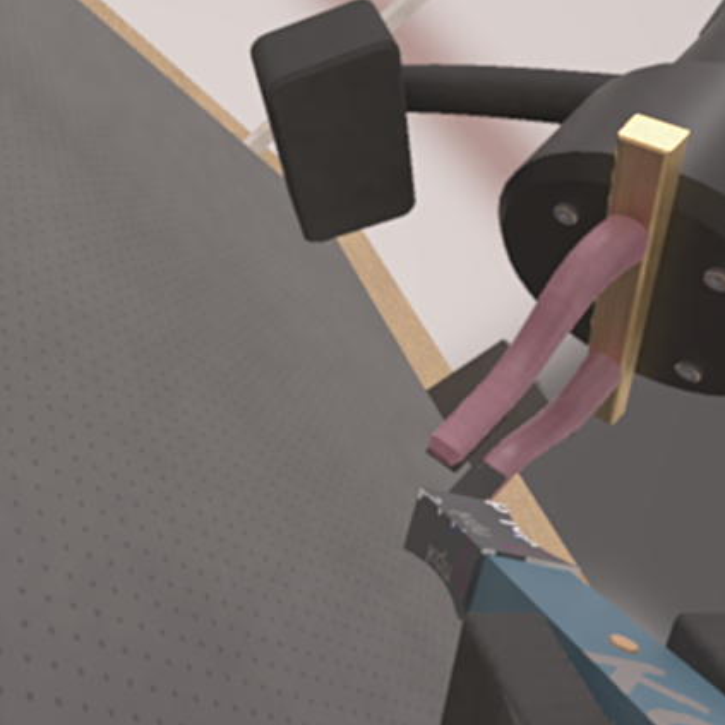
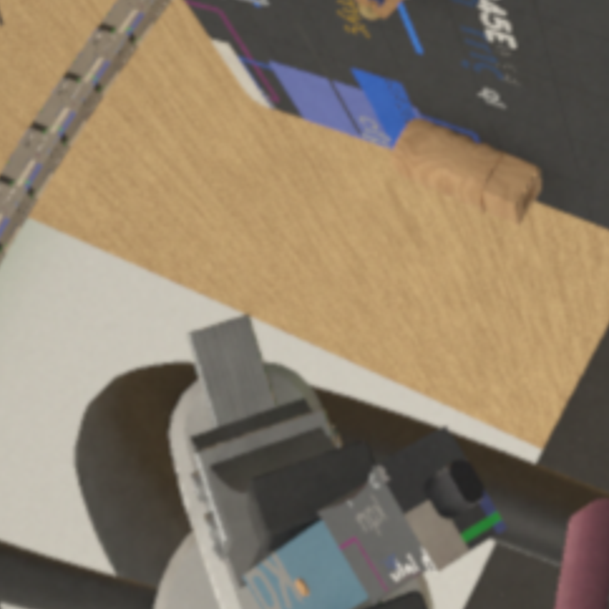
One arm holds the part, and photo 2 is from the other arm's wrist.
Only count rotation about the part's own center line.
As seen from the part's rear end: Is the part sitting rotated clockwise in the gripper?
Yes
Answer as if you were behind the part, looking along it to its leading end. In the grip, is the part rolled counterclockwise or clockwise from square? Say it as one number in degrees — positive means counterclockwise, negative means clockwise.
-12
